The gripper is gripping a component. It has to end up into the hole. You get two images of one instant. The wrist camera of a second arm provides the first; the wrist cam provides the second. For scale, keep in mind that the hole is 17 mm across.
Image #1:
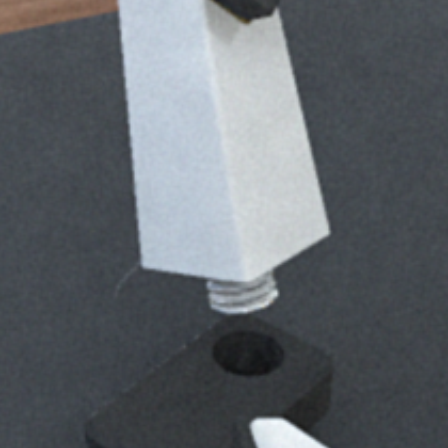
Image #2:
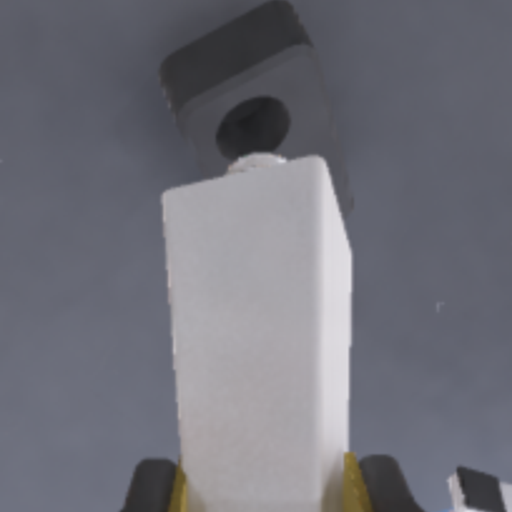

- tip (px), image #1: [243, 300]
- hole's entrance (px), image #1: [247, 353]
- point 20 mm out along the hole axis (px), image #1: [251, 284]
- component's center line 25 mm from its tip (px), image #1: [227, 197]
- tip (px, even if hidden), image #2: [260, 180]
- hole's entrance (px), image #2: [253, 130]
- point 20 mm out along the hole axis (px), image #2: [285, 200]
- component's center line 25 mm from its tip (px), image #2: [263, 279]
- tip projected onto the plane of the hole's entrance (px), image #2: [240, 133]
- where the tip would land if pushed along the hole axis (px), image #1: [241, 345]
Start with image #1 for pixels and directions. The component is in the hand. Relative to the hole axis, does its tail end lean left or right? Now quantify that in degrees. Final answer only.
left, 11 degrees
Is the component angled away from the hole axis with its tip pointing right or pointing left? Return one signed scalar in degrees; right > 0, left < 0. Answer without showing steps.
11
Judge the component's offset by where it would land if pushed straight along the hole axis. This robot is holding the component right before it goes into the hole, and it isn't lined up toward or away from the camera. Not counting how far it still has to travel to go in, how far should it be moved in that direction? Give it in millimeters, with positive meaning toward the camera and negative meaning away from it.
+2.5 mm
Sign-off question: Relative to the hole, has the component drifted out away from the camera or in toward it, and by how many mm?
Out away from the camera, 2.5 mm
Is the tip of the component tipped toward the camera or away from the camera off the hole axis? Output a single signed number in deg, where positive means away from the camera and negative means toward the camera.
-14
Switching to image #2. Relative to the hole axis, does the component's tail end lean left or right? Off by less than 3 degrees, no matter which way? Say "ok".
left
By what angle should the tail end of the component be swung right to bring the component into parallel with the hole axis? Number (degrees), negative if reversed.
17
